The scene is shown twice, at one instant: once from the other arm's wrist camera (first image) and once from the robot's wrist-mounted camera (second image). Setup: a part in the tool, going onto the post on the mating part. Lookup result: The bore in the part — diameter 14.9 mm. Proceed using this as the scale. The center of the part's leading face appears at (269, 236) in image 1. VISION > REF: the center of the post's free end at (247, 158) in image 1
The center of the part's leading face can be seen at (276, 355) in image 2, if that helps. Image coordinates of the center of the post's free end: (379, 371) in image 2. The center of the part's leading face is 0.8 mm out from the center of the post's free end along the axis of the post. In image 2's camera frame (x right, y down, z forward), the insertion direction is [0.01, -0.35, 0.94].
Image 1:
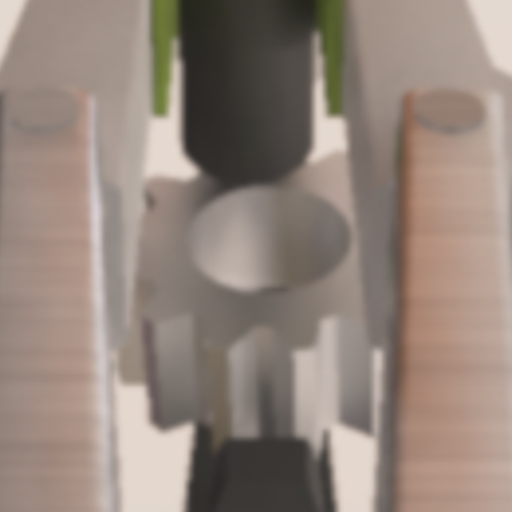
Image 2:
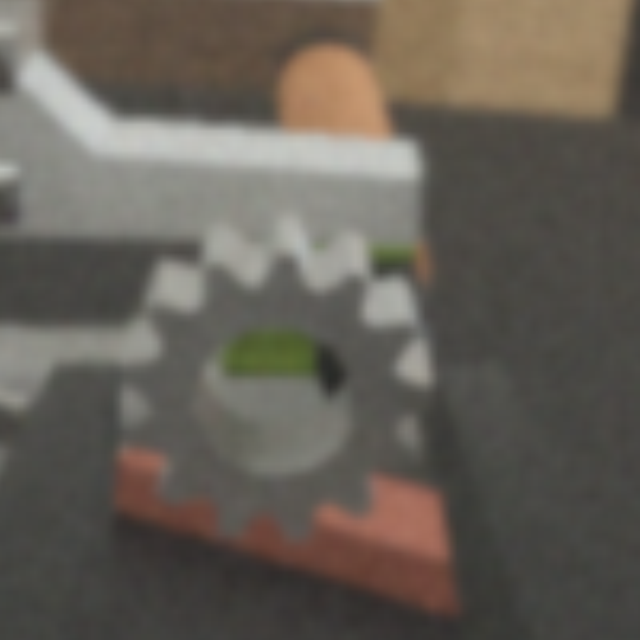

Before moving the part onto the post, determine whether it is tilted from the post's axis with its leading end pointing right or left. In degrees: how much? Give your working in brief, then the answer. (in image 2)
Leading end at (276, 355)
10 mm back along its center line: (275, 394)
If it were straight, that would be at (278, 397)
The difference has a component of 2.4 px left
At about 10.64 px/mm, that's 2.4 / 10.64 = 0.2 mm
Its rear end leans asin(0.2 / 10) = 1° that way, so its leading end points right
Answer: Right, 1°
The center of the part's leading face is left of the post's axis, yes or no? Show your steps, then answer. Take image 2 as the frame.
Leading end at (276, 355), post at (379, 371)
Gap along the axis ≈ 0.8 mm
Pushed straight on, it lands at (276, 352)
Its miss has a component of 100.8 px left
Scale that way ≈ 9.99 px/mm
Offset = 100.8 / 9.99 = 10.1 mm
Answer: Yes
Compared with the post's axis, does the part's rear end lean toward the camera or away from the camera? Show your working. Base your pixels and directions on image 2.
If it were straight, the part would be seen about 23° from end-on
It's seen about 22° from end-on
Its rear end leans 23 - 22 = 1° toward the camera, so its leading end points away from the camera
Answer: Toward
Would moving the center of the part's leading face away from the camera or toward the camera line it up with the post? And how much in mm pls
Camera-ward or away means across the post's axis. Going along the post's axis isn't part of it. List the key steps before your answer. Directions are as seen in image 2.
Image 2: leading end at (276, 355), post at (379, 371)
Image 1: leading end at (269, 236), post at (247, 158)
Let g be the gap along the axis, d the offset away from image 2's camera, and s the offset to the right in image 2
s ≈ -10.1 mm
In image 2 it looks -3.4 mm out along the axis: 0.41 g + 0.91 d + 0.06 s = -3.4
In image 1 it looks 6.9 mm out along the axis: 0.8 g - 0.08 d - 0.6 s = 6.9
Solving: g = 0.7 mm, d = -3.4 mm
Answer: Away, 3.4 mm
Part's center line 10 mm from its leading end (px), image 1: (272, 324)
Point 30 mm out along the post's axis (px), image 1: (247, 392)
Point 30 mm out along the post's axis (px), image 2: (405, 515)
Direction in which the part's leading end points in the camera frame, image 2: [0.04, -0.32, 0.95]
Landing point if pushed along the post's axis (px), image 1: (269, 229)
